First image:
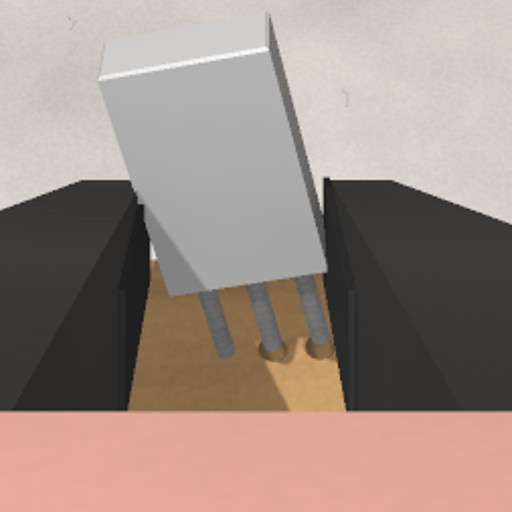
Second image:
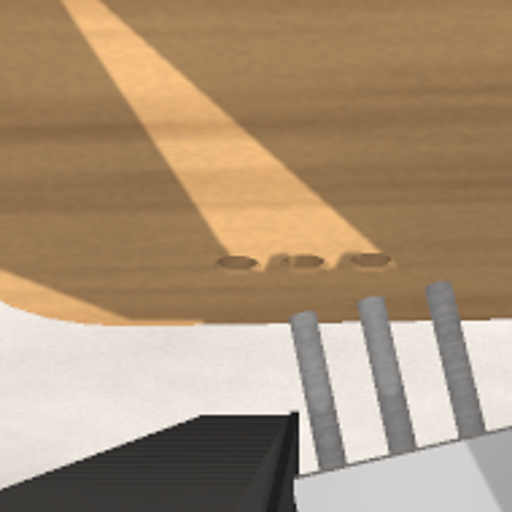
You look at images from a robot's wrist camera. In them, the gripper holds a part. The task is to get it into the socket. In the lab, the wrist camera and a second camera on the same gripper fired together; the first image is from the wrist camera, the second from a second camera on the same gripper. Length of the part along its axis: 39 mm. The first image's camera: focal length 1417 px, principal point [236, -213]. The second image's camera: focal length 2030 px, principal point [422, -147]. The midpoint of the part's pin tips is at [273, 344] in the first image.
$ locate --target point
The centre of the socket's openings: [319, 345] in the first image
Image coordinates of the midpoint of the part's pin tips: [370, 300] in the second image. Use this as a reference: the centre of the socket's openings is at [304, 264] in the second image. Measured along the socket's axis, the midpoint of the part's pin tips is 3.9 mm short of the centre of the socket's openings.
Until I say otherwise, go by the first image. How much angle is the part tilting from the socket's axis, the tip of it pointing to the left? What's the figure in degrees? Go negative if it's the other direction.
-14

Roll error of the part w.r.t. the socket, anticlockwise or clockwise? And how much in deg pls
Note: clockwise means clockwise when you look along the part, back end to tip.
3 deg clockwise

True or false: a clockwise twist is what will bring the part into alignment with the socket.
False

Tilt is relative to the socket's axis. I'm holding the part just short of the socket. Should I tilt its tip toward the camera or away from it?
Away from the camera.

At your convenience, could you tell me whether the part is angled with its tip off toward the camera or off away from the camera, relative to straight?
Toward

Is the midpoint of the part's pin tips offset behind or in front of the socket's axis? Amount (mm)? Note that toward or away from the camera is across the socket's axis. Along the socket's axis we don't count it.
2.9 mm in front
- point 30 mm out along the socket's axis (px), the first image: [329, 159]
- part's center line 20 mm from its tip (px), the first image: [230, 200]
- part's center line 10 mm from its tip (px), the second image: [400, 436]
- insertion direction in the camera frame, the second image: [0.00, -0.82, 0.57]
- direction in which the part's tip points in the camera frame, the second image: [-0.22, -0.88, 0.42]
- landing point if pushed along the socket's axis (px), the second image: [371, 250]
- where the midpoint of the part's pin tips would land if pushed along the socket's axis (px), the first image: [272, 366]

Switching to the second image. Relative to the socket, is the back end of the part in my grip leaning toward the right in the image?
Yes

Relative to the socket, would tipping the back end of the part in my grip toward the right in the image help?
No
